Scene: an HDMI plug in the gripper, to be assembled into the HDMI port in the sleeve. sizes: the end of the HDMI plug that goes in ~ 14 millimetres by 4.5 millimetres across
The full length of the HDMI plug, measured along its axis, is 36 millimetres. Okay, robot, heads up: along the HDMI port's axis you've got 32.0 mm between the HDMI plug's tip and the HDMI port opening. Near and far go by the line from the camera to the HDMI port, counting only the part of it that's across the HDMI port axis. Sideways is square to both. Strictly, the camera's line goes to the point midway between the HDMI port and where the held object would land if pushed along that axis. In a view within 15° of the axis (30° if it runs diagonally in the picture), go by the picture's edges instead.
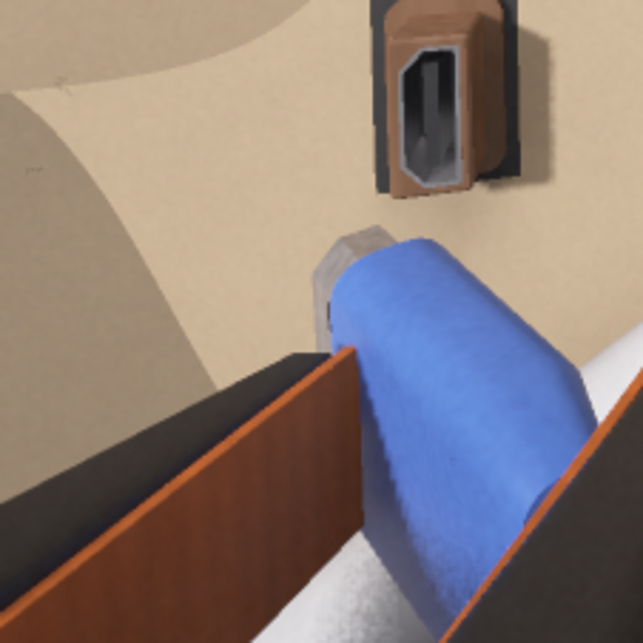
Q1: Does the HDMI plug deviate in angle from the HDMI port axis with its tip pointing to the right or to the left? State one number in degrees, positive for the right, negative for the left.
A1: -27

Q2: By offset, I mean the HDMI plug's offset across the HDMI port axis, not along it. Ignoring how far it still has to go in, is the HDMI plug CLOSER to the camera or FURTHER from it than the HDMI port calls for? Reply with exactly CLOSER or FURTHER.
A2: FURTHER

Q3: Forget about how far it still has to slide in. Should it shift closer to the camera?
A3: Yes

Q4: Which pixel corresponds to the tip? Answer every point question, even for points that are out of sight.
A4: (348, 319)

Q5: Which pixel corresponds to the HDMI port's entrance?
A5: (430, 117)

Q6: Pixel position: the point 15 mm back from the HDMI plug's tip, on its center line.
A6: (425, 410)

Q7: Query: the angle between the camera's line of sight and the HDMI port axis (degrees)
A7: 20°

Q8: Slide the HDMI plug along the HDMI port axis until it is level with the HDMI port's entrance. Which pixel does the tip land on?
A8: (426, 160)
